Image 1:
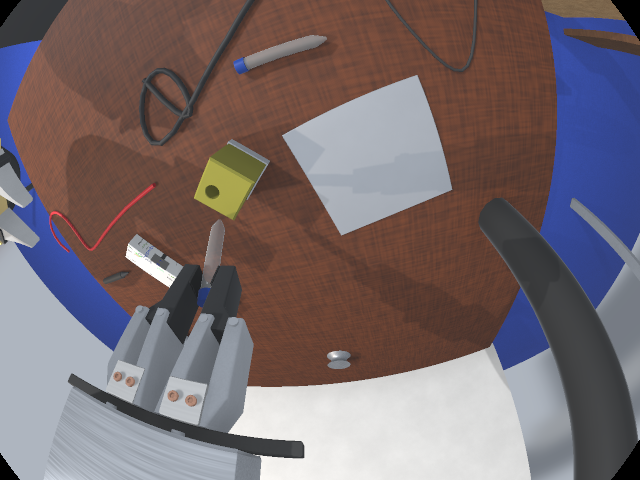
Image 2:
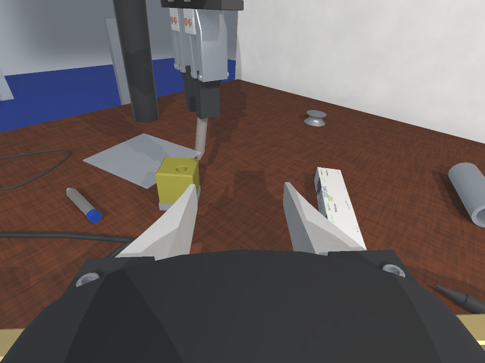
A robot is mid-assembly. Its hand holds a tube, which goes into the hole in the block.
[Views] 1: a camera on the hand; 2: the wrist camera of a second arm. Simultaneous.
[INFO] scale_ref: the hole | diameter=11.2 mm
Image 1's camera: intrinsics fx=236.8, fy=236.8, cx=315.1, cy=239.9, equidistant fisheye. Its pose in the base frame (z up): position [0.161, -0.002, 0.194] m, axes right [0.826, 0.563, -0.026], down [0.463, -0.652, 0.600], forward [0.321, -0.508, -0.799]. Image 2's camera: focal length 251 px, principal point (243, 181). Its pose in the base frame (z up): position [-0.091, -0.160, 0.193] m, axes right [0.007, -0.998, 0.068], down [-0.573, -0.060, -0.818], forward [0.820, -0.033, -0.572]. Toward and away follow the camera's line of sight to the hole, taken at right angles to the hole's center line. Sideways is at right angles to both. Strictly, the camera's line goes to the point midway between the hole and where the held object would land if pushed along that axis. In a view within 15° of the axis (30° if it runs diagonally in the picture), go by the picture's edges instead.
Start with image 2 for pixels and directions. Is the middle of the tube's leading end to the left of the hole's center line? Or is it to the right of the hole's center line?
Right

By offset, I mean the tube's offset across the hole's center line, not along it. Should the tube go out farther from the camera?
No

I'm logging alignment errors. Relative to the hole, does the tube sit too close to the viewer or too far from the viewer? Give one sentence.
It sits too far from the viewer.

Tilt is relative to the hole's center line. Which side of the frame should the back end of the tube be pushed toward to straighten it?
Left

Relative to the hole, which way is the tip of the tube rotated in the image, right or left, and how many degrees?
Left, 8 degrees

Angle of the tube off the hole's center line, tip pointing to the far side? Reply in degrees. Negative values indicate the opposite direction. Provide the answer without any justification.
-14

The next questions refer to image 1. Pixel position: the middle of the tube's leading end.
(219, 220)

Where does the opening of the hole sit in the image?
(212, 192)

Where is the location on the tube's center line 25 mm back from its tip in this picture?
(215, 245)

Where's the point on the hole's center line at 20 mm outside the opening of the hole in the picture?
(200, 205)

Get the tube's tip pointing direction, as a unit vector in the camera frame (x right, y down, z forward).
[-0.14, -0.75, 0.65]

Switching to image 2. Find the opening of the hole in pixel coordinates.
(181, 168)

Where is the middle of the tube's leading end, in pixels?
(198, 159)

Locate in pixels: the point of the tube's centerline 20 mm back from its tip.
(200, 141)

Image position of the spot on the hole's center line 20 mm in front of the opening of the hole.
(179, 152)

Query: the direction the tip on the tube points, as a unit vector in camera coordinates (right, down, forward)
[-0.15, 0.93, 0.34]

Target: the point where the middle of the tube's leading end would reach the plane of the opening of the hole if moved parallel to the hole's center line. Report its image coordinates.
(199, 162)

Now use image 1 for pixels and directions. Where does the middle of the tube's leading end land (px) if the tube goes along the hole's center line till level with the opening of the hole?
(221, 217)
